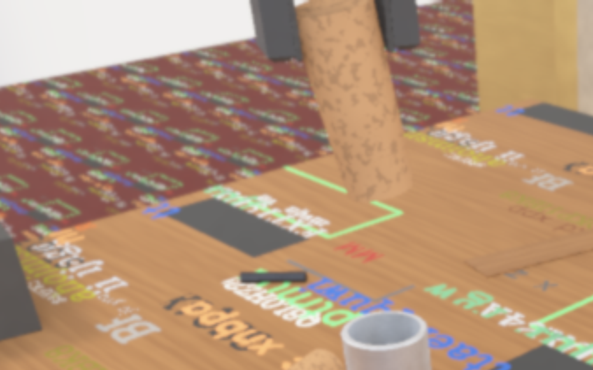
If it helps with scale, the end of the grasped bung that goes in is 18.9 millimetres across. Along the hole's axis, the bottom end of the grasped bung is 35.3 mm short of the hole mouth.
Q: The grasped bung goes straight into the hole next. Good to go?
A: No. Swing the grasped bung's top 9° right, pivoting on its tip. Shift the grasped bung 3.5 mm left and 9.5 mm toward the camera. Then push it straight in.
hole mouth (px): (384, 328)
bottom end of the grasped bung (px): (380, 187)
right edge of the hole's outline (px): (420, 325)
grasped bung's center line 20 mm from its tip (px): (359, 110)
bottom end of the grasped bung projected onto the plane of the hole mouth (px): (395, 312)
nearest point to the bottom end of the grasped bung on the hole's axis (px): (368, 201)
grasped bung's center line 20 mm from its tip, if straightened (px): (371, 108)
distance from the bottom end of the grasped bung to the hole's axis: 10.1 mm
